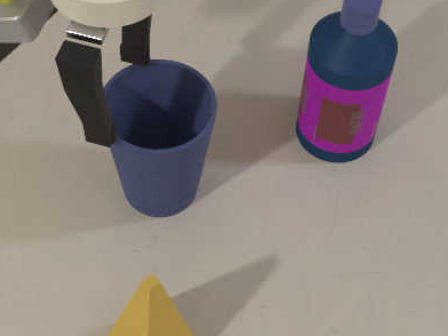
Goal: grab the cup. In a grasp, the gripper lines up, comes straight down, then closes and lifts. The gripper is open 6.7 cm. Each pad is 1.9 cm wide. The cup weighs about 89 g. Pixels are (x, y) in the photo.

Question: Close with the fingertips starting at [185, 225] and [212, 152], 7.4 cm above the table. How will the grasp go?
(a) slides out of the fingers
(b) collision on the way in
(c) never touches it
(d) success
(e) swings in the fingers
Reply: b
